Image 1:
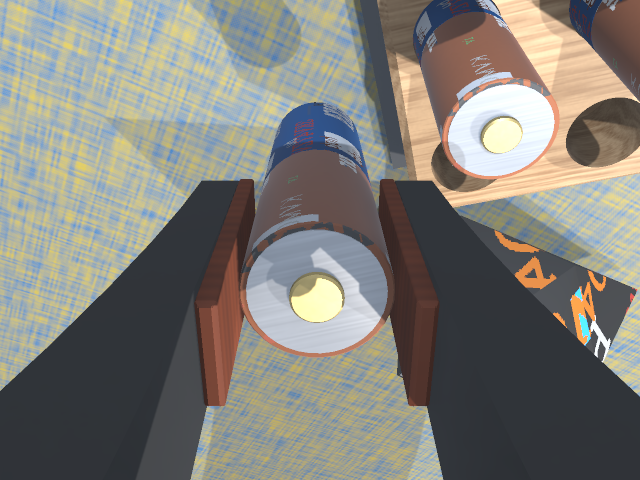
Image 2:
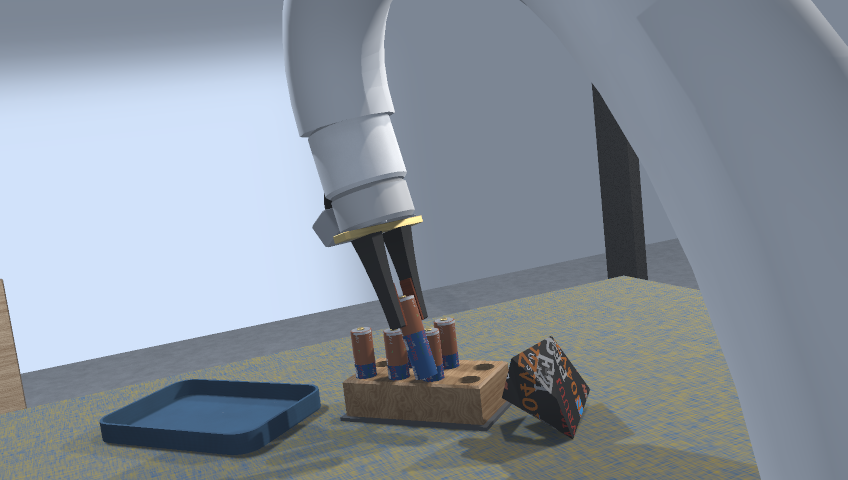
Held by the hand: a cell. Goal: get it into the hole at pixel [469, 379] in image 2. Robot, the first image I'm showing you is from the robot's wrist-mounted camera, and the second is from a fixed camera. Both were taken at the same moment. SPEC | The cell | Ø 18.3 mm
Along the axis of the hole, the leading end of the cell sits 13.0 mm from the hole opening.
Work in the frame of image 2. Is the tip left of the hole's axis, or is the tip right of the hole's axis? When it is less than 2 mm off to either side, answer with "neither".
Left
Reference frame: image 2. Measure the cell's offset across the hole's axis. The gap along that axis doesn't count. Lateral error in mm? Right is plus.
-33 mm
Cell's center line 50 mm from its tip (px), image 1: (316, 240)
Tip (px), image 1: (316, 144)
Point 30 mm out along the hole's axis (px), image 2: (465, 344)
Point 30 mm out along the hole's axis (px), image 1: (496, 238)
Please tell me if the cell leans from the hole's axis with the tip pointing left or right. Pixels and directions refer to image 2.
Right
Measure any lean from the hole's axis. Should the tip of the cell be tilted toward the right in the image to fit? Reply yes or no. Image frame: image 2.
no
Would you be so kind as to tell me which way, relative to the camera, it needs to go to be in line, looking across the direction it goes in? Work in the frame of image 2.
Away from the camera
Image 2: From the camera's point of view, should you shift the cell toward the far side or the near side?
The far side
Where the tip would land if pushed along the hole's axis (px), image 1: (317, 115)
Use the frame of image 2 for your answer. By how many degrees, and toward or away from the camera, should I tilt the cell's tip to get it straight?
11 degrees, away from the camera.
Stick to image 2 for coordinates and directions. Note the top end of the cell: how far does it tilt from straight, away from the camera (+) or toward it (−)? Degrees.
11°
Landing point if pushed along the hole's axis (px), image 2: (428, 392)
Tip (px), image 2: (427, 376)
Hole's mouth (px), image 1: (469, 160)
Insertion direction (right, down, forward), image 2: [0.11, 0.98, 0.14]
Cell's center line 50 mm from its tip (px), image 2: (408, 316)
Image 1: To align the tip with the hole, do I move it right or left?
Right
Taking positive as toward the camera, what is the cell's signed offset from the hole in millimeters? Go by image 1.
+20 mm
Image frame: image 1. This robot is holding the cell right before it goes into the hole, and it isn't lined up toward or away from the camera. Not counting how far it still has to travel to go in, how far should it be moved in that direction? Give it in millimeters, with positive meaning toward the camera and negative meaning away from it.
-20 mm
